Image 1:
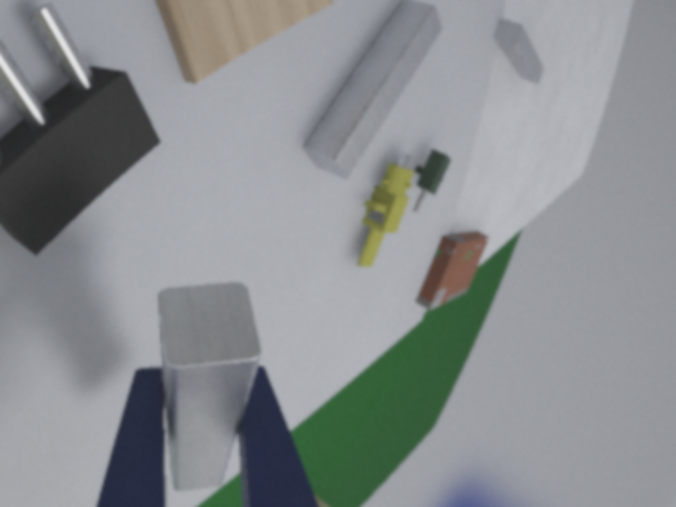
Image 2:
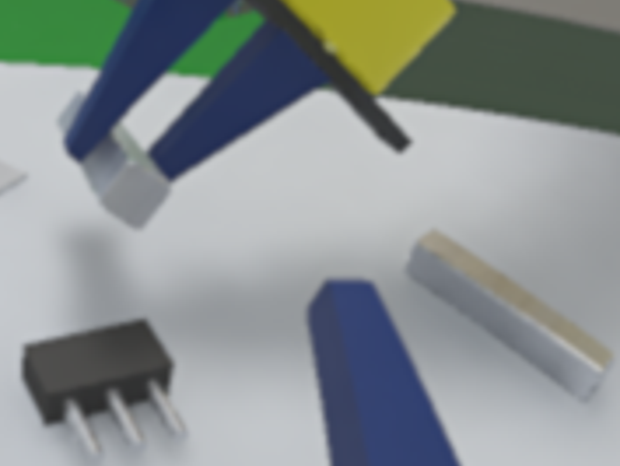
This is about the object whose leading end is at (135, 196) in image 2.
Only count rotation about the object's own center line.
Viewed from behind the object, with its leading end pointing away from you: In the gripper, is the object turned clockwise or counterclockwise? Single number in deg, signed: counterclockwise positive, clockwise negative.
-6

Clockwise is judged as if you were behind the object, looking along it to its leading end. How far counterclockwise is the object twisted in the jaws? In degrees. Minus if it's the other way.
-6

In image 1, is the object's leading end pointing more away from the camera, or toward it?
toward

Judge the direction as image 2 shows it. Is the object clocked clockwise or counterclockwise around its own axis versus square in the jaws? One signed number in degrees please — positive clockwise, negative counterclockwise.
-6
